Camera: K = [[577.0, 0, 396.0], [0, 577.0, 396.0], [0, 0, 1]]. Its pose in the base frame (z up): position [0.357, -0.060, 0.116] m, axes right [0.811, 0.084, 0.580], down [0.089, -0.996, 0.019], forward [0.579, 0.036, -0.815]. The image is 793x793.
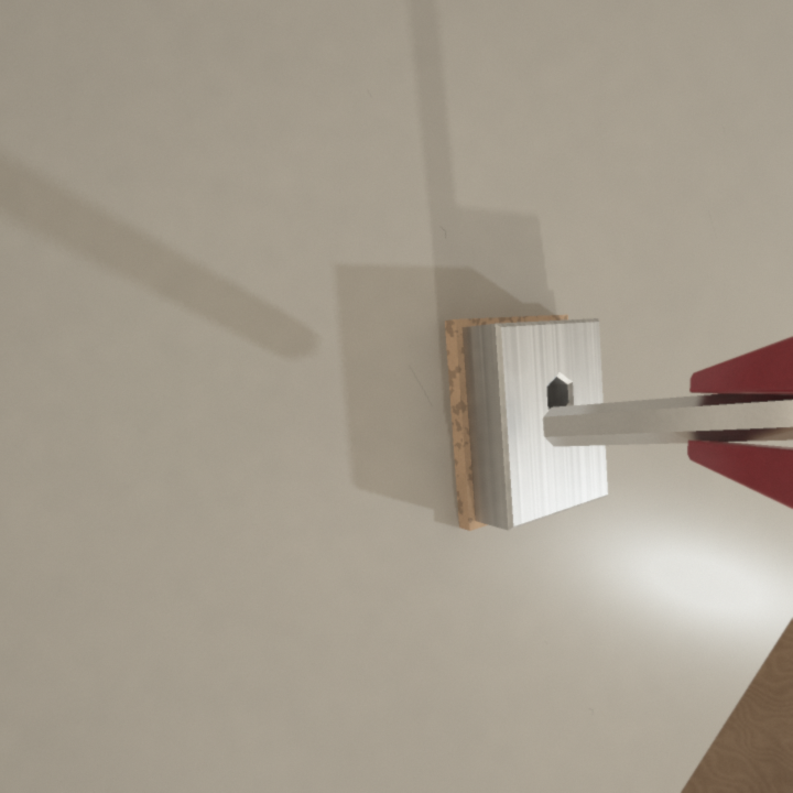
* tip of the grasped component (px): (550, 427)
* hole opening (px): (560, 395)
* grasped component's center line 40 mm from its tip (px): (738, 416)
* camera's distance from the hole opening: 15.9 cm
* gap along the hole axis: 8.1 mm
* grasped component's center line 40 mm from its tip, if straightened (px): (724, 440)
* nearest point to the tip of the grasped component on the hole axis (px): (586, 396)
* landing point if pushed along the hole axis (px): (524, 425)
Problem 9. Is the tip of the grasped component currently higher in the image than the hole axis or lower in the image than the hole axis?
lower
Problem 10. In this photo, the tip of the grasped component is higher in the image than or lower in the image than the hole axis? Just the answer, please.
lower
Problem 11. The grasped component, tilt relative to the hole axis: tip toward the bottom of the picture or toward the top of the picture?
down
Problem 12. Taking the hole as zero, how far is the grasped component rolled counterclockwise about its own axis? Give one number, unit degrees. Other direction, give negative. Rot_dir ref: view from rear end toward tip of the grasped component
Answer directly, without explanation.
-8
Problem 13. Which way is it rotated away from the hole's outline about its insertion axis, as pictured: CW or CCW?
CW
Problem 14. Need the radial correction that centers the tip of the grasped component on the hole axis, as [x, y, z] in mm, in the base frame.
[12.9, 8.6, 0.0]
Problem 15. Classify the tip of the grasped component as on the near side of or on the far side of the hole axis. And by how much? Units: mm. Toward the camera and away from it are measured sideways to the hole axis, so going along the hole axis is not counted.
near side, 13.3 mm
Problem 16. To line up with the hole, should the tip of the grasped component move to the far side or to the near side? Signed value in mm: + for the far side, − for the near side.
13.3
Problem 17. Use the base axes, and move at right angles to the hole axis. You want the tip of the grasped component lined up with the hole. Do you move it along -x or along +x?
+x
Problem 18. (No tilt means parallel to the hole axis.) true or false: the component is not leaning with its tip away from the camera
true
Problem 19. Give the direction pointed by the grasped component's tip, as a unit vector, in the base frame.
[-0.17, -0.12, -0.98]
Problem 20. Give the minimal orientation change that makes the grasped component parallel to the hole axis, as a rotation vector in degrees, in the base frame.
[7, -10, 0]
